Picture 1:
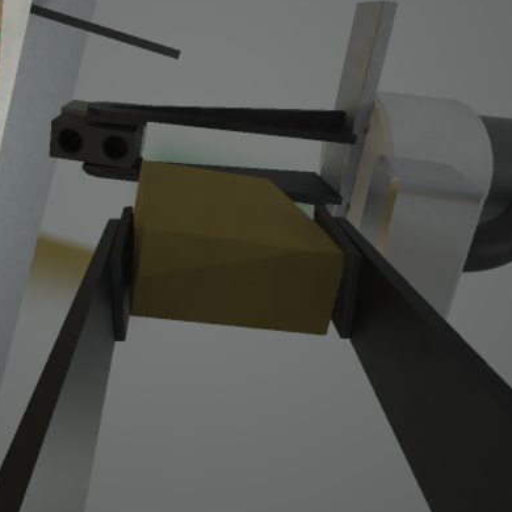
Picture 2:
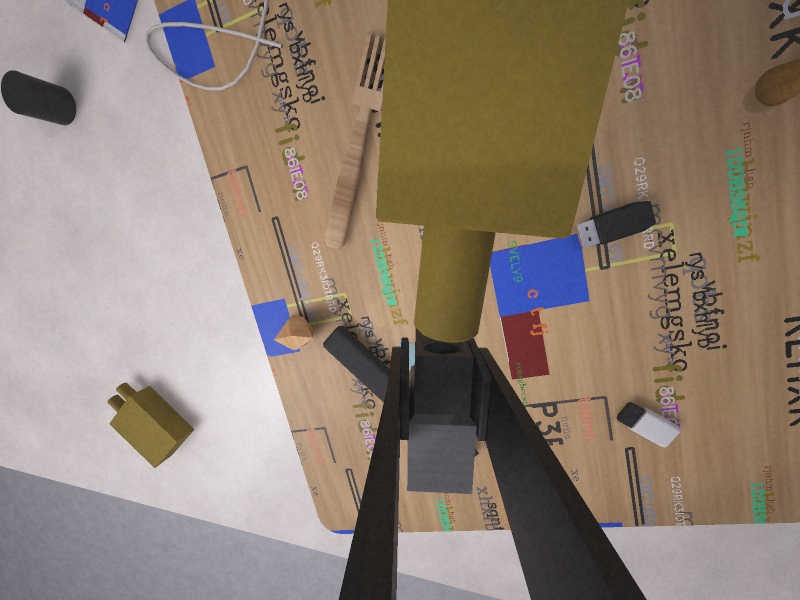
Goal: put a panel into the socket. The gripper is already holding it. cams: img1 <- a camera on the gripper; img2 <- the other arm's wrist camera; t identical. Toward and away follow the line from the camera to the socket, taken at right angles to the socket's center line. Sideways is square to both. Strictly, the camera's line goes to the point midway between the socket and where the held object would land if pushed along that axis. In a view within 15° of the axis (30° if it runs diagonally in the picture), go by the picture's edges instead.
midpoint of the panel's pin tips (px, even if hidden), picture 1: [195, 183]
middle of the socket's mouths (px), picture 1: [91, 145]
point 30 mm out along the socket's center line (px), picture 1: [71, 170]
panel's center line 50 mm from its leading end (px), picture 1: [221, 243]
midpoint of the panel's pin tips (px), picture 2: [443, 308]
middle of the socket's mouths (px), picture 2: [439, 334]
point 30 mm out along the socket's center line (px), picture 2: [443, 229]
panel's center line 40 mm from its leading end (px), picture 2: [483, 6]
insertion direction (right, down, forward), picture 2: [0.00, 0.97, 0.23]
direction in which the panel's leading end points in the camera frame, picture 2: [-0.08, 0.94, 0.33]
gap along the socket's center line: 18 mm
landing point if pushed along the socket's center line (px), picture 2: [439, 409]
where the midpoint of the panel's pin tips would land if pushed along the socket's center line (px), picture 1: [194, 166]
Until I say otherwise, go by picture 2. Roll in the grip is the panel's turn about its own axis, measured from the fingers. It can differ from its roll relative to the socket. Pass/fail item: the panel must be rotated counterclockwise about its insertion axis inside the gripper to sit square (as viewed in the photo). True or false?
True
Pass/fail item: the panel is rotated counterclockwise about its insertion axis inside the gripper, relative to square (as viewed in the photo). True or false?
False
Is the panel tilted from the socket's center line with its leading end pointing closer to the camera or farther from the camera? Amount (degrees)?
farther, 5.4 degrees
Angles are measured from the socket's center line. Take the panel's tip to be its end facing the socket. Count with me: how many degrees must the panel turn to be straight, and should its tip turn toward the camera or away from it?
5.4 degrees, toward the camera.
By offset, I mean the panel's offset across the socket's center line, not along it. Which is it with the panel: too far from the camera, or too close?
Too close to the camera, 40 mm.
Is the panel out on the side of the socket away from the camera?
No
